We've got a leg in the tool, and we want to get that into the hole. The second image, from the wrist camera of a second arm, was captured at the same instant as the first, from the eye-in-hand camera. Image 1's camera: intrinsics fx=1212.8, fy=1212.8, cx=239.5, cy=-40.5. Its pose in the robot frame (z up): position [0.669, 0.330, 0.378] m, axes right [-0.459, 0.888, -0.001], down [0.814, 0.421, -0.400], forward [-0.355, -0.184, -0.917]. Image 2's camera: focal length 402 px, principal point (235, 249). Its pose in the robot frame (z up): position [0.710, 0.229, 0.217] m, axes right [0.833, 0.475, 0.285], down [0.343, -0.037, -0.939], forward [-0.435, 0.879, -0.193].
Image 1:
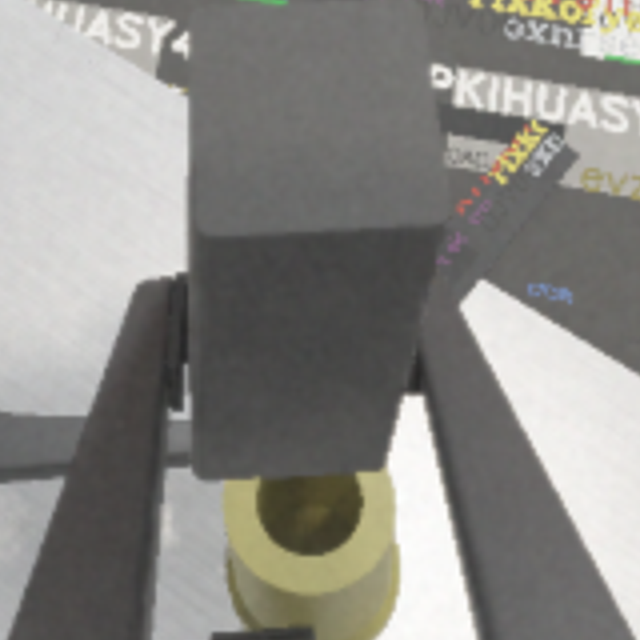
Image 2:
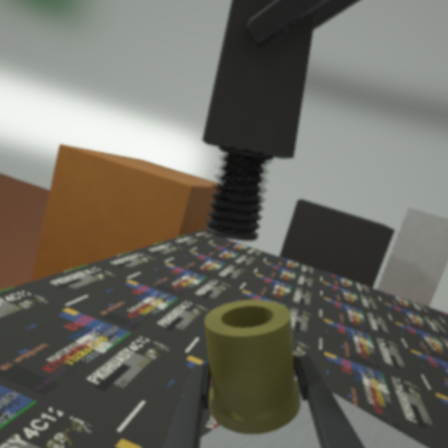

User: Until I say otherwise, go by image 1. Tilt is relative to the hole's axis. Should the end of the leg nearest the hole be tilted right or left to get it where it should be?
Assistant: right
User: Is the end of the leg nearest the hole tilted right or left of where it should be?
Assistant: left
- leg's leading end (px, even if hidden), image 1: (280, 407)
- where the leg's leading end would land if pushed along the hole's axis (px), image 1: (287, 484)
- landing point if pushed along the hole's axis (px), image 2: (239, 321)
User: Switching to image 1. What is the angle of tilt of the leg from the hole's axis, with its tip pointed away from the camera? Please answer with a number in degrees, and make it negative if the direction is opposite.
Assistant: 16
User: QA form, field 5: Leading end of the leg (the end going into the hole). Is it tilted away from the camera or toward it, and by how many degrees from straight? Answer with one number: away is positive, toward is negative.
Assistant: 16°
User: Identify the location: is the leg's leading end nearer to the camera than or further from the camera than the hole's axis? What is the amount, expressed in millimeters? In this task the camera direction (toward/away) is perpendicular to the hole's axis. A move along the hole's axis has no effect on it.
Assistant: further, 3 mm
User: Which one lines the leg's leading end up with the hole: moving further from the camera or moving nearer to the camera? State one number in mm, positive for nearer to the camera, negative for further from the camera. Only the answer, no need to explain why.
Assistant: 3
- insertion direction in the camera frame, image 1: [0.06, 0.71, 0.70]
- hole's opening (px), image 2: (247, 316)
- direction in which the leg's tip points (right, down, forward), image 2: [-0.18, 0.96, 0.20]
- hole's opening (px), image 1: (309, 500)
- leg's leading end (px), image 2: (231, 234)
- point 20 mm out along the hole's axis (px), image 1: (306, 444)
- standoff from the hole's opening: 27 mm
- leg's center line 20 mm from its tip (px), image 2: (244, 164)
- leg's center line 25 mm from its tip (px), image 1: (284, 371)
